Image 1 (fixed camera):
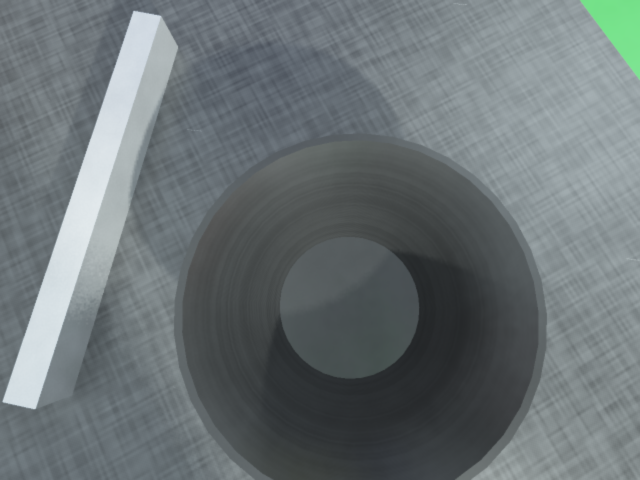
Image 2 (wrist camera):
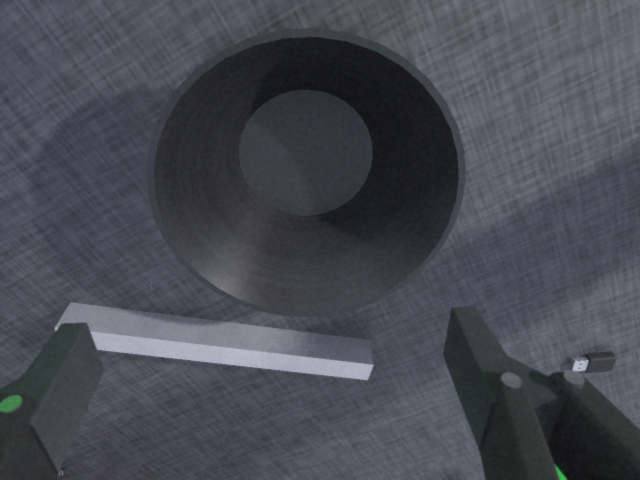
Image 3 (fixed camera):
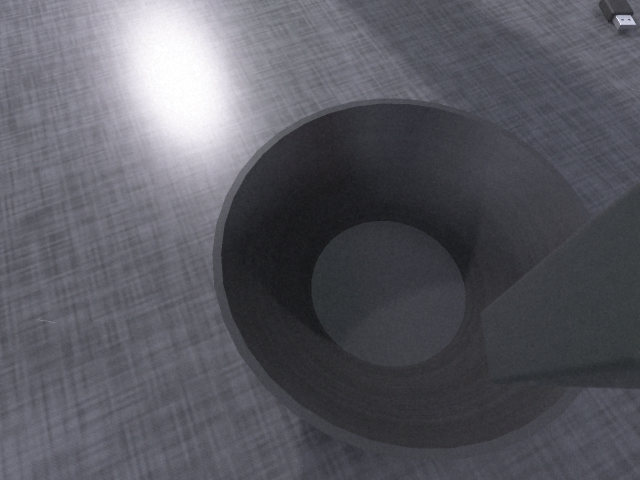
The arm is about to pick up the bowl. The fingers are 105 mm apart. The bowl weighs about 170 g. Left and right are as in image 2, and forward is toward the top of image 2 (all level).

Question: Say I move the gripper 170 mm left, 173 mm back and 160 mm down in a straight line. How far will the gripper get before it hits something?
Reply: About 257 mm
